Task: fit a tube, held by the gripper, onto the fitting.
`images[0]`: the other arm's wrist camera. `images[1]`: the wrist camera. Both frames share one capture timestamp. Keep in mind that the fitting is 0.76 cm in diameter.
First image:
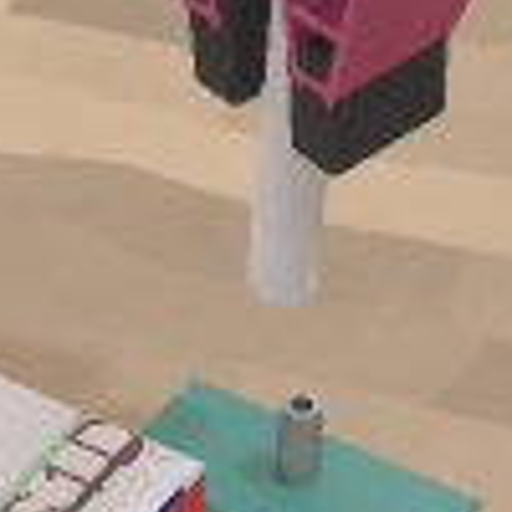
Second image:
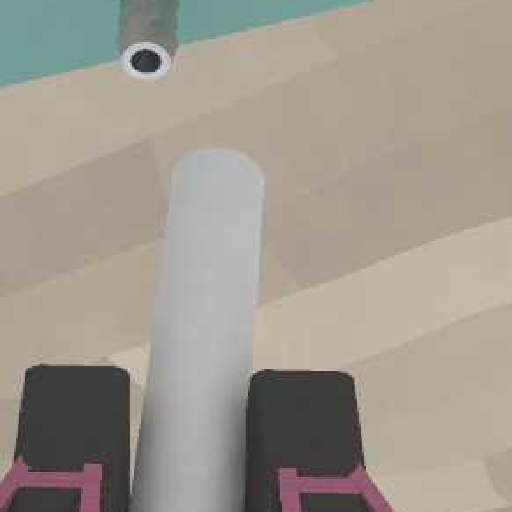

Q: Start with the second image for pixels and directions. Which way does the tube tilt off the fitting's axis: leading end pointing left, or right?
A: Right
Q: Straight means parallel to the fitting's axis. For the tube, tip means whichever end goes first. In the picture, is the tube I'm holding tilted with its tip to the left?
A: No
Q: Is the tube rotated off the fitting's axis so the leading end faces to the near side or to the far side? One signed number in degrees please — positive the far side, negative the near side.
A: 0
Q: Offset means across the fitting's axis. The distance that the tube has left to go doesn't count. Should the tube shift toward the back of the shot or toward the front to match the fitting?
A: Toward the front
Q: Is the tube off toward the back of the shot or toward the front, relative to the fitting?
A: Toward the back
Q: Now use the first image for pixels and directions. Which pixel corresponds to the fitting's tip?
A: (301, 404)
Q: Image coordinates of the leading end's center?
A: (281, 283)
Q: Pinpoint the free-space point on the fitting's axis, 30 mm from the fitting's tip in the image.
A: (311, 245)
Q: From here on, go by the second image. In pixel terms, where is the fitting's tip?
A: (146, 61)
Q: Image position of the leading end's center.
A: (218, 178)
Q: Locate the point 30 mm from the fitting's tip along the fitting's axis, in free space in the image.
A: (135, 251)
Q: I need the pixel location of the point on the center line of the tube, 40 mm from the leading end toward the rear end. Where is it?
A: (188, 494)
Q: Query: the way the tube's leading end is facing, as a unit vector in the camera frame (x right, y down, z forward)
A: [0.09, -0.75, 0.66]
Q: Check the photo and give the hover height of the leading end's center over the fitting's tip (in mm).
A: 16.8 mm
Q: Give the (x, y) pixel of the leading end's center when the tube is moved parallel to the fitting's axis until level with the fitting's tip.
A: (217, 78)
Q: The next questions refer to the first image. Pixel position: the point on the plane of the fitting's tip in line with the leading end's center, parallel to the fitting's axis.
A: (277, 368)
